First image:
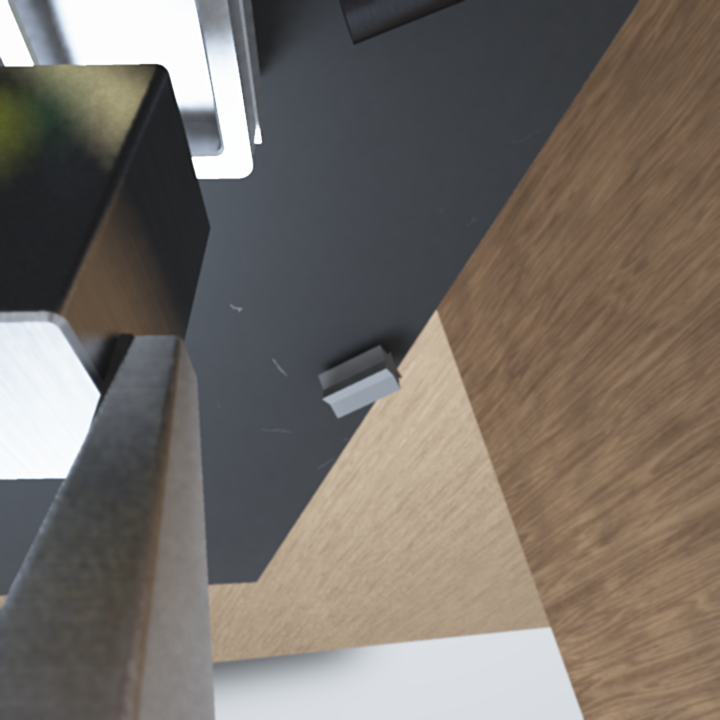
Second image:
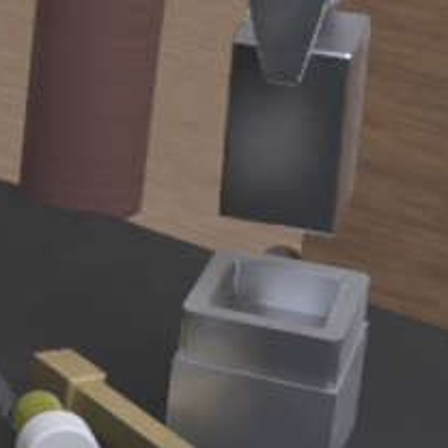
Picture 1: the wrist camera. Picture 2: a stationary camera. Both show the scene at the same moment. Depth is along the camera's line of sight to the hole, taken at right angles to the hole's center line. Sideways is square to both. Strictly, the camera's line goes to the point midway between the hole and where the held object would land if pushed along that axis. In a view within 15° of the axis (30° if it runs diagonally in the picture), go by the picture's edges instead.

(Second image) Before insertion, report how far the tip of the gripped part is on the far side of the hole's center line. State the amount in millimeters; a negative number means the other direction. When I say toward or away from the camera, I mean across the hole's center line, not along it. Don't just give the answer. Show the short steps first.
The second image: tip at (286, 202), hole at (277, 291)
The first image: tip at (100, 158), hole at (127, 82)
Let g be the gap along the axis, d the offset away from the second image's camera, and s the offset to the right in the second image
s ≈ -0.2 mm
In the second image it looks 29.6 mm out along the axis: 0.89 g + 0.45 d = 29.6
In the first image it looks 15.9 mm out along the axis: 0.51 g - 0.61 d + 0.61 s = 15.9
Solving: g = 32.7 mm, d = 1.1 mm
Answer: +1.1
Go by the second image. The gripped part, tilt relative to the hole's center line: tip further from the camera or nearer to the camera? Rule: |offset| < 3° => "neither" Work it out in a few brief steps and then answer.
Tip at (286, 202)
30 mm back along its center line: (293, 120)
If it were straight, that would be at (295, 119)
The difference has a component of 1.1 px nearer to the camera
At about 1.13 px/mm, that's 1.1 / 1.13 = 1.0 mm
Its rear end leans asin(1.0 / 30) = 2° that way, so its tip points further from the camera
Answer: neither
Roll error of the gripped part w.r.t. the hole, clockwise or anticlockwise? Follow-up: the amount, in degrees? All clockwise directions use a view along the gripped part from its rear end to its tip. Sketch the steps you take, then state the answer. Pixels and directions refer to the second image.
Across its tip, its midline runs from (232, 193) to (341, 211)
Matched to the hole, that would run from (232, 193) to (341, 212)
So it's rolled about 1° anticlockwise
Answer: Anticlockwise, 1°
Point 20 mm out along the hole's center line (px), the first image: (109, 127)
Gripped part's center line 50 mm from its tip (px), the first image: (11, 343)
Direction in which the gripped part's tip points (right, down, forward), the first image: [-0.01, -0.78, 0.63]
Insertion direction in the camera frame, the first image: [-0.05, -0.78, 0.62]
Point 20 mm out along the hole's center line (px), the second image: (283, 238)
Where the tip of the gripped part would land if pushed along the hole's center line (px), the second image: (277, 290)
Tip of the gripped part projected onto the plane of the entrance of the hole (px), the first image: (131, 81)
